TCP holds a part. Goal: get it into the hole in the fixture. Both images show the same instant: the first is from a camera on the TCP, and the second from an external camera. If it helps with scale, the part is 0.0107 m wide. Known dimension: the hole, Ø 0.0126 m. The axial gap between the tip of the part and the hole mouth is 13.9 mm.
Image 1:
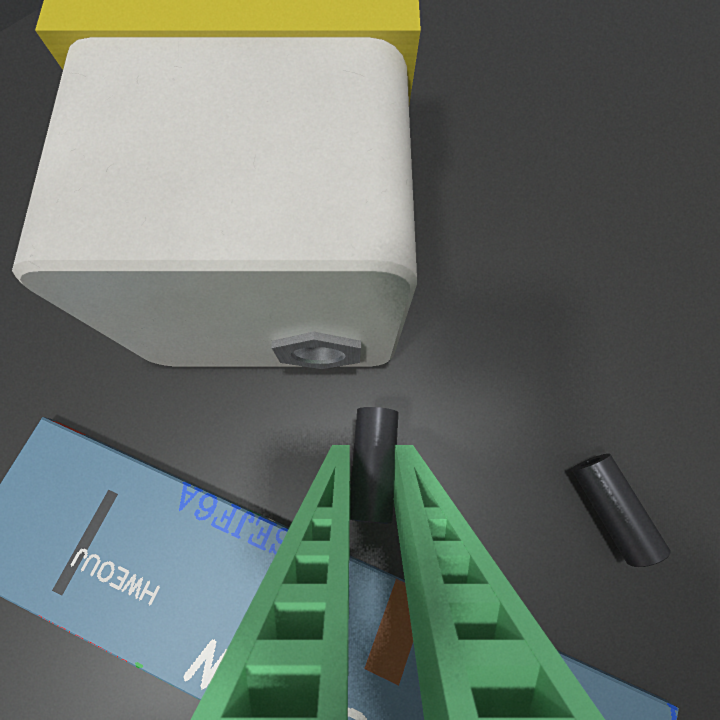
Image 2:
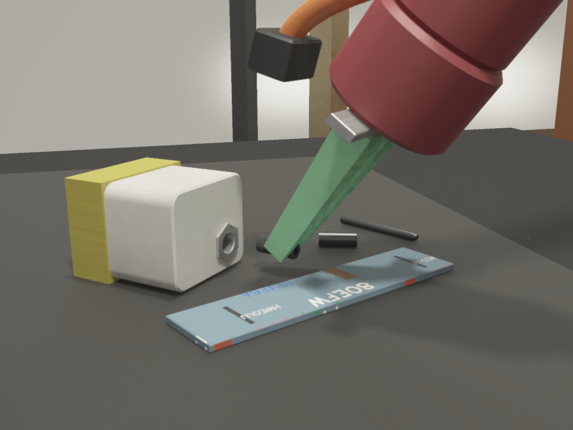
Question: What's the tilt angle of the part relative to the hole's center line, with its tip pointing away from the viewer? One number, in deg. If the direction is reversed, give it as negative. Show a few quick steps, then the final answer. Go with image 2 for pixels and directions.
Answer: If it were straight, the part would be seen about 60° from end-on
It's seen about 56° from end-on
Its back end leans 60 - 56 = 4° toward the viewer, so its tip points away from the viewer
Answer: 4
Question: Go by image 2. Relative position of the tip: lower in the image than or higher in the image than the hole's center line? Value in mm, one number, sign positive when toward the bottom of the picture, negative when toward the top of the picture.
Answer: -2.8
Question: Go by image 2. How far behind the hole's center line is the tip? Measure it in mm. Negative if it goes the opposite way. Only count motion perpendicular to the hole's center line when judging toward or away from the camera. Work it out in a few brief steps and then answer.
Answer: Image 2: tip at x=260, y=243, hole at x=228, y=242
Image 1: tip at x=377, y=411, hole at x=318, y=356
Let g be the gap along the axis, d the offset away from image 2's camera, and s the offset downward in image 2
s ≈ -2.8 mm
In image 2 it looks 20.0 mm out along the axis: 0.84 g + 0.54 d = 20.0
In image 1 it looks 15.6 mm across the axis (right is positive): 0.96 d - 0.28 s = 15.6
Solving: g = 13.9 mm, d = 15.4 mm
Answer: 15.4
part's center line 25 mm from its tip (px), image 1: x=370, y=513
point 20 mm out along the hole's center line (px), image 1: x=316, y=433
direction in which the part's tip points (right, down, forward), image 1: [0.09, -0.96, 0.27]
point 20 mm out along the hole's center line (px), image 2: x=256, y=247
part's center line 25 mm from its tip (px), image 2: x=293, y=250
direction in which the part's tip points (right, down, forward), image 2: [-0.83, -0.15, 0.54]
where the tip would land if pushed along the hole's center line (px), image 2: x=242, y=240
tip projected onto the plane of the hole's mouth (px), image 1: x=376, y=359
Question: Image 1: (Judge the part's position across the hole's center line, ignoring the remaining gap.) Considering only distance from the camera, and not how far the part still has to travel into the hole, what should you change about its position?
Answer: Move it closer to the camera
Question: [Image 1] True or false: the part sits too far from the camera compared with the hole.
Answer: True
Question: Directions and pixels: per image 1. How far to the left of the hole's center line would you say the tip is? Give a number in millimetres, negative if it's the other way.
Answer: -15.4
